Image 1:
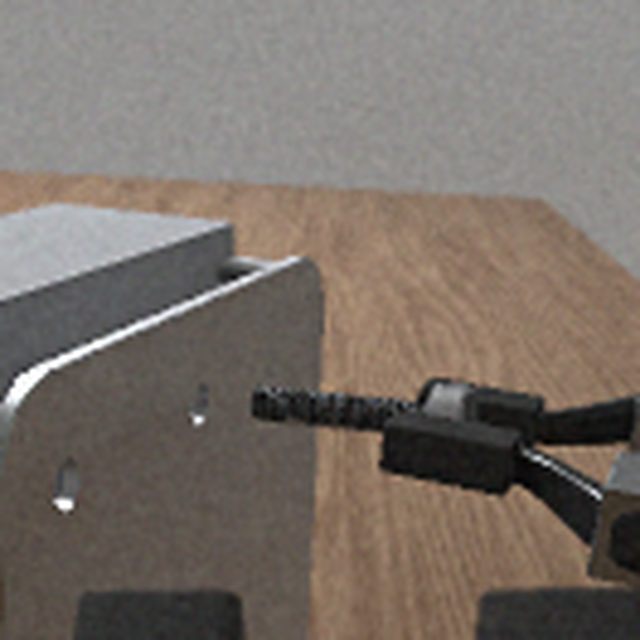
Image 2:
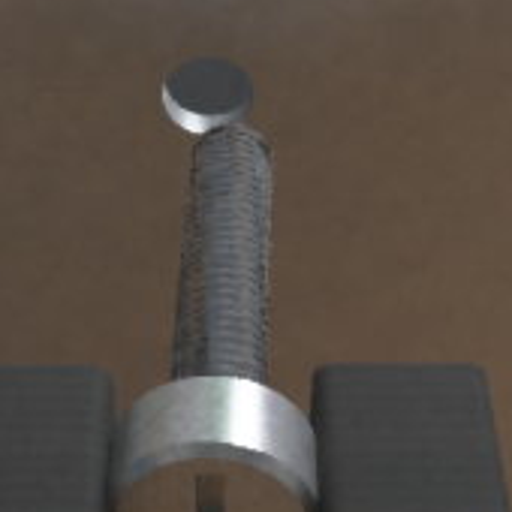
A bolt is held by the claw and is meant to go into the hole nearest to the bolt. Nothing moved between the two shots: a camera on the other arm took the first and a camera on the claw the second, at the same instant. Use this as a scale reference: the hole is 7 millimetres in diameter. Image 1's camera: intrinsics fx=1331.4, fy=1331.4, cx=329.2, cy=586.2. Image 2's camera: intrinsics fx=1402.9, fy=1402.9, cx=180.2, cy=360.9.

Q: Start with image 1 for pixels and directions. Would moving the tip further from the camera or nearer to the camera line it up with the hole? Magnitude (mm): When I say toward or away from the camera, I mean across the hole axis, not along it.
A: 1.5 mm nearer
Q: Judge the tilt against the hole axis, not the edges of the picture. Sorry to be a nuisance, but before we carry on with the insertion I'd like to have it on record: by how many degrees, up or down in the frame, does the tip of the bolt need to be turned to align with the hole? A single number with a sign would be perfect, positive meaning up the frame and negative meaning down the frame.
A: +3°
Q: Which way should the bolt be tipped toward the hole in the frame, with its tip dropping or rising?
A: rising
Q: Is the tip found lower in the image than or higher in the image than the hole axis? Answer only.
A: Higher
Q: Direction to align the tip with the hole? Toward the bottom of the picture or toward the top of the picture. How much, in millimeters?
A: 1.5 mm down
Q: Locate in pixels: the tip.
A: (256,403)
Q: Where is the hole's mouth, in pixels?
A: (200,403)
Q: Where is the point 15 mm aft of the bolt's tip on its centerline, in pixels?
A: (342,411)
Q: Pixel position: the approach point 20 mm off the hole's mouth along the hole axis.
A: (315,421)
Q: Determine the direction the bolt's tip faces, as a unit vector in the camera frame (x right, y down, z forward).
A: [-0.94, -0.13, 0.32]
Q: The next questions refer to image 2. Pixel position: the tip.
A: (231,155)
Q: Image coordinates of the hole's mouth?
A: (208,96)
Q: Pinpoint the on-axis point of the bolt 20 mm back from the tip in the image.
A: (221,333)
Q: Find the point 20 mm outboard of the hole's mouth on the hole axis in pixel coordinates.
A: (202,263)
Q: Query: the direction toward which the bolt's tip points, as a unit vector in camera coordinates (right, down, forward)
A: [0.06, -0.66, 0.75]
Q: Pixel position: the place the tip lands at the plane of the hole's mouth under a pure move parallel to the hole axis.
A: (232,86)
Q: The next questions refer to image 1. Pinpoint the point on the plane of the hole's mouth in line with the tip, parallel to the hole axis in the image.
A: (205,395)
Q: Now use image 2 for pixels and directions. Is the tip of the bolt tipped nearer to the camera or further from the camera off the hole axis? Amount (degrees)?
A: 3° further
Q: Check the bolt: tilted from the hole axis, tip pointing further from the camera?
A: Yes
